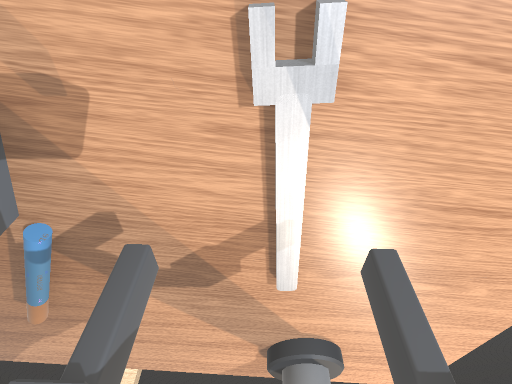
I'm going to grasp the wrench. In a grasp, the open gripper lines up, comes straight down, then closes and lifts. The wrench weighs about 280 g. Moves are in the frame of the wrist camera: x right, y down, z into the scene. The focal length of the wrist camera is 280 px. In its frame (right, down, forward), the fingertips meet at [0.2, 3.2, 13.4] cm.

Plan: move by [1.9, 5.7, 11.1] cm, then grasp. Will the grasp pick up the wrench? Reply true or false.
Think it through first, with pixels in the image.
Open fingertips: [222, 292] and [336, 294]
Their height above the table: 0.4 cm
Way in: clear.
Between the pads: nothing. They close 0.5 cm to the side of it.
Answer: false
